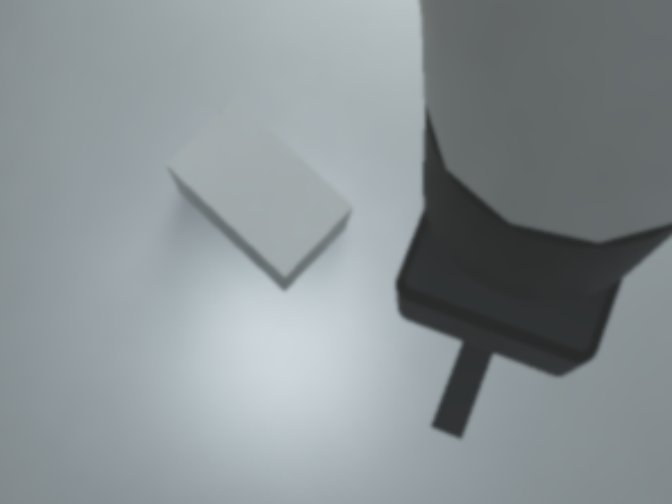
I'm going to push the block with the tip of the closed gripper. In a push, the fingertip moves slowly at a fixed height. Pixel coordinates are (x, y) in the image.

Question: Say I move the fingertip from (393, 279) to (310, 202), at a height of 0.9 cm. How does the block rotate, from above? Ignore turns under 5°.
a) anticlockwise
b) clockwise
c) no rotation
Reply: a
